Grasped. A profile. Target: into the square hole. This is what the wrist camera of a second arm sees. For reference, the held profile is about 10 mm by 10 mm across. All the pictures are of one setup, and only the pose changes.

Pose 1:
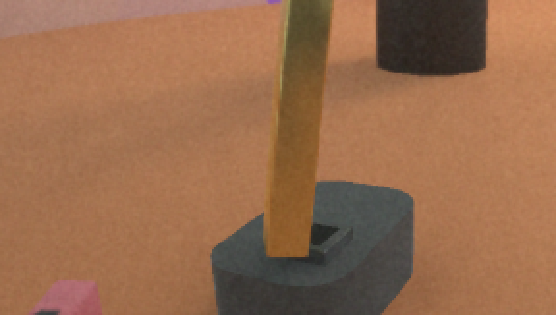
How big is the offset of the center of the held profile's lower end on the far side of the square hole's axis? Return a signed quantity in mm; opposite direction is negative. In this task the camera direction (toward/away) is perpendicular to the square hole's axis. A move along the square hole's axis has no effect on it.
-10
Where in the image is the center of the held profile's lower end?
(285, 246)

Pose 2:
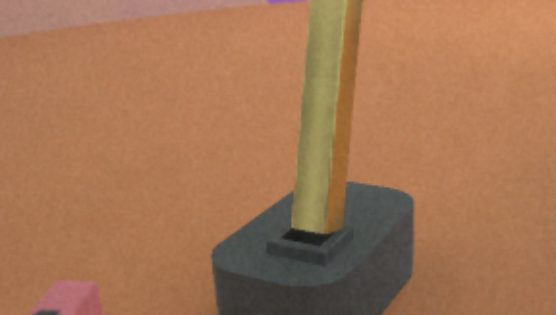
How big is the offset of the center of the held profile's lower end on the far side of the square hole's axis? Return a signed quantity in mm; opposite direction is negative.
0
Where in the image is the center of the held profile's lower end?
(317, 228)

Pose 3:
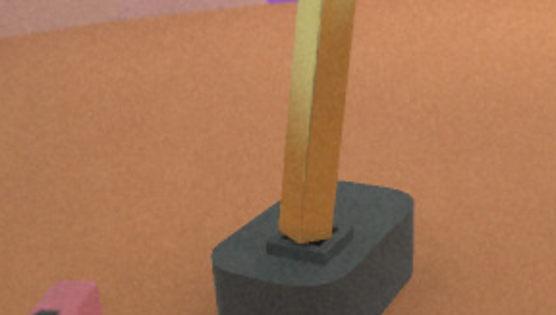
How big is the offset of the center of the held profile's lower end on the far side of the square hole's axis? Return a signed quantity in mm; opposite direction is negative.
-2
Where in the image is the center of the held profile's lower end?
(304, 233)

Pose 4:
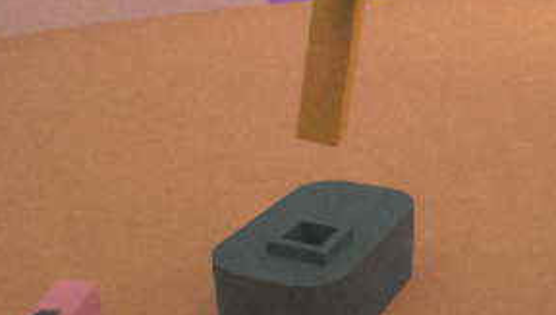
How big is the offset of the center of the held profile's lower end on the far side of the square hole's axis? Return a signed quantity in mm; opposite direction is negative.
-2
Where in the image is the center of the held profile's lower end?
(321, 134)

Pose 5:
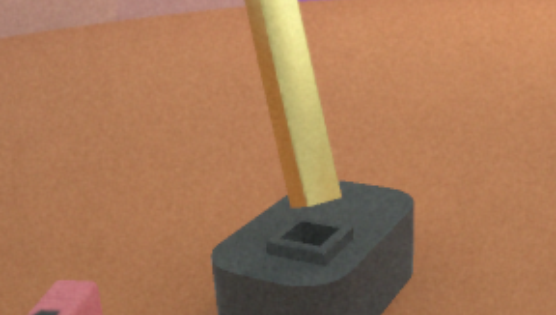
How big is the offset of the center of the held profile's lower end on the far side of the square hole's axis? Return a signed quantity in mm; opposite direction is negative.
-1
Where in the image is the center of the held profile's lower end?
(316, 202)

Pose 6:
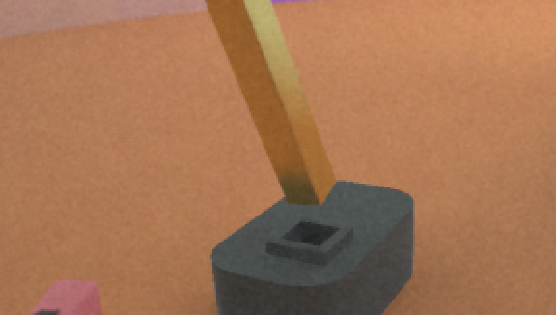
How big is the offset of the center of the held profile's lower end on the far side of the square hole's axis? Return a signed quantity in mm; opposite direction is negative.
2
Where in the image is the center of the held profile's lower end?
(312, 191)

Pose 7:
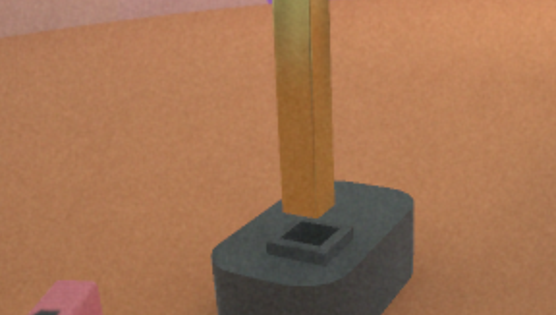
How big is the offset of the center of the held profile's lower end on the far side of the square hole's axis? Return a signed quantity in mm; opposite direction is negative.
0
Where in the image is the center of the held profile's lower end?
(309, 207)

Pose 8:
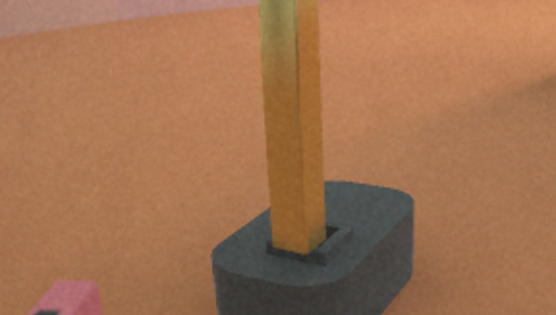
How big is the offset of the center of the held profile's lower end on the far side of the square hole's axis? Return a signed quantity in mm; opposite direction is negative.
-6
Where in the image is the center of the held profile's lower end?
(299, 242)
